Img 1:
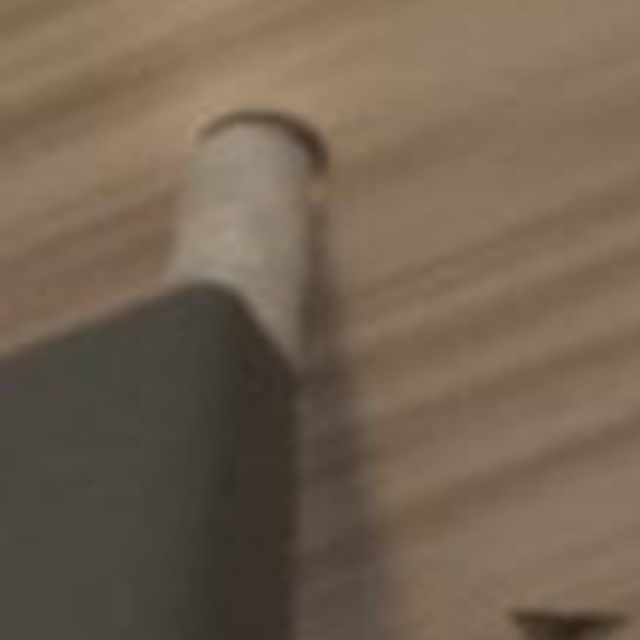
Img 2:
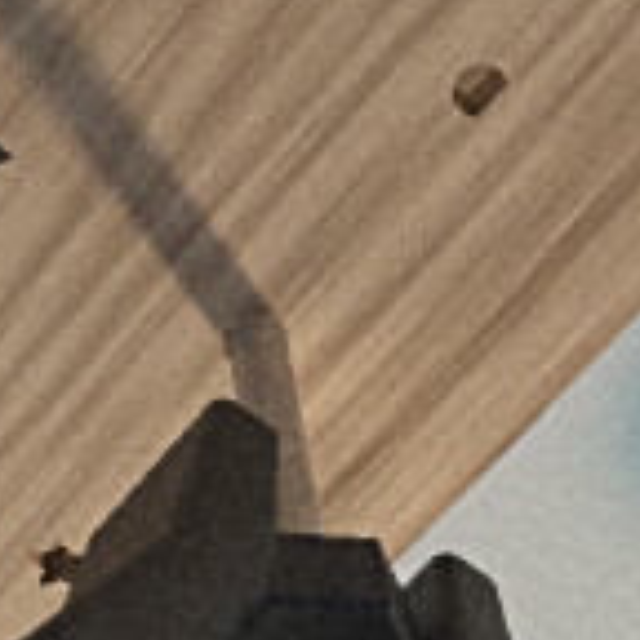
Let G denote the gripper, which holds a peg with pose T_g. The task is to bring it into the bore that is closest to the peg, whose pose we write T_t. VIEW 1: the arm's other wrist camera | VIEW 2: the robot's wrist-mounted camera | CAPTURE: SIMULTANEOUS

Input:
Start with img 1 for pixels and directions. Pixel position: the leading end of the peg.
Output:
[251, 178]

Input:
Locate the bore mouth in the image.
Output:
[261, 164]

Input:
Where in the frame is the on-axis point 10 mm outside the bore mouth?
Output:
[249, 340]

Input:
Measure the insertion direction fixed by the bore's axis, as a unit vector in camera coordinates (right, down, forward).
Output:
[0.03, -0.61, 0.79]

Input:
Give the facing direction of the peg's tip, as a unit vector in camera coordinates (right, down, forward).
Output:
[0.06, -0.55, 0.83]

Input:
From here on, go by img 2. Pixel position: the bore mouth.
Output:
[255, 344]

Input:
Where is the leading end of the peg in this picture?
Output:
[257, 340]

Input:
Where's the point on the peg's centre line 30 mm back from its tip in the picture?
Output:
[295, 576]

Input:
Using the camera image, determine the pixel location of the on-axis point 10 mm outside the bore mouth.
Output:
[257, 408]

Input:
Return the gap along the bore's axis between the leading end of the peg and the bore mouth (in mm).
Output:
0.3 mm

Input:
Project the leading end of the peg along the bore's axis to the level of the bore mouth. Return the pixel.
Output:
[257, 338]

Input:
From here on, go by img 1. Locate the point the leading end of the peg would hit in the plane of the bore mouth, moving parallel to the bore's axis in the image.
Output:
[251, 173]

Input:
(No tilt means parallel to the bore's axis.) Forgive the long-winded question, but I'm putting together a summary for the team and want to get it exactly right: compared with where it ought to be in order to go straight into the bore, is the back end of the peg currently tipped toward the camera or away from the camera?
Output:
Toward

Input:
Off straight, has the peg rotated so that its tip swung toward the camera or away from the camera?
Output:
Away from the camera

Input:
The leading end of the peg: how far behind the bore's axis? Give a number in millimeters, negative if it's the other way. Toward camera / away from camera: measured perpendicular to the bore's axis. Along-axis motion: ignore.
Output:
0.4
